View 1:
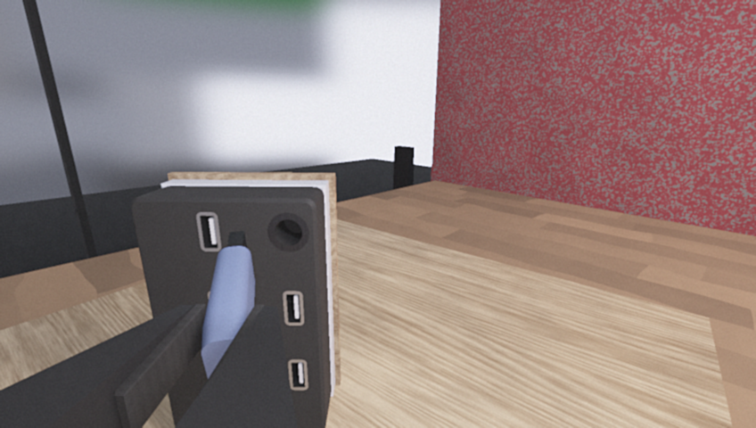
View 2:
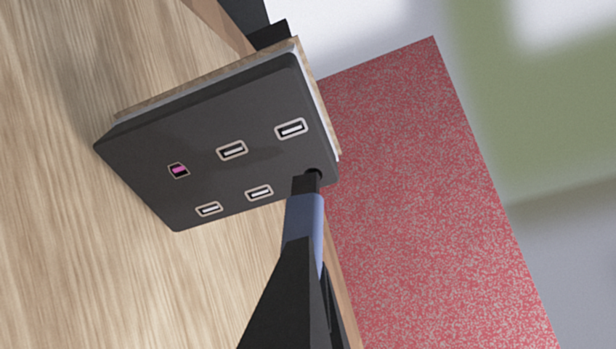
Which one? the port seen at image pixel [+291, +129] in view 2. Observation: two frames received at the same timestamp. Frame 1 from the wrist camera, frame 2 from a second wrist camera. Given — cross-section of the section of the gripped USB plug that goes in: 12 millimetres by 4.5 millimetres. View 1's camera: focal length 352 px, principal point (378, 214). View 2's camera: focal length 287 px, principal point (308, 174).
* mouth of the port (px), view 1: (209, 232)
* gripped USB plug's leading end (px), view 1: (239, 247)
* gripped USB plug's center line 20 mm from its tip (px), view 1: (235, 286)
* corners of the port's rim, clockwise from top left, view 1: (199, 215), (214, 215), (218, 248), (204, 248)
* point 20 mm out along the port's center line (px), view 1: (179, 253)
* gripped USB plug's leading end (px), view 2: (306, 176)
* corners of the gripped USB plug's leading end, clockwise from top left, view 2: (292, 175), (317, 171), (320, 177), (296, 181)
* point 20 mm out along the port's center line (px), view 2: (289, 151)
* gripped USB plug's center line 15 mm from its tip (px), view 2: (304, 205)
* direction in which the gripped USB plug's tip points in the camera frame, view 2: [0.05, -0.81, 0.58]
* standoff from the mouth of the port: 16 mm
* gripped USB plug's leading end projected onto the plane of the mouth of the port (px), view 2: (305, 157)
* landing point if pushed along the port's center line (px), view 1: (256, 230)

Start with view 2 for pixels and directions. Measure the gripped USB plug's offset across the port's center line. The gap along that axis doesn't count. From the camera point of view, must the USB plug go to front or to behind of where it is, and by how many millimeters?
To front, 16 mm

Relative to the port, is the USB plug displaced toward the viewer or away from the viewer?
Away from the viewer

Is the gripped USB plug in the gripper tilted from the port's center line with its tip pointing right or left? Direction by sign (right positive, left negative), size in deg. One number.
+3

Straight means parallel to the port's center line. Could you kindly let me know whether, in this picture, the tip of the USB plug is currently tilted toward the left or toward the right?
The tip is tilted toward the right.

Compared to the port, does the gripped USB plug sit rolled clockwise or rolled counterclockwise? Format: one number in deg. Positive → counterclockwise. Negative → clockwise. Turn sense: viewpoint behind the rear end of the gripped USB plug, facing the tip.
0

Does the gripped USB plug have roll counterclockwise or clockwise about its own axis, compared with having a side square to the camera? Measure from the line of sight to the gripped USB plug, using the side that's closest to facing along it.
counterclockwise

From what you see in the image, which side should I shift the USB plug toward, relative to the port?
The left

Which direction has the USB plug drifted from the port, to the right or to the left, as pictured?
It has drifted to the right.

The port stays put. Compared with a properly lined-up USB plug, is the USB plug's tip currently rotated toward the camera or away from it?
The tip is rotated 19° toward the camera.
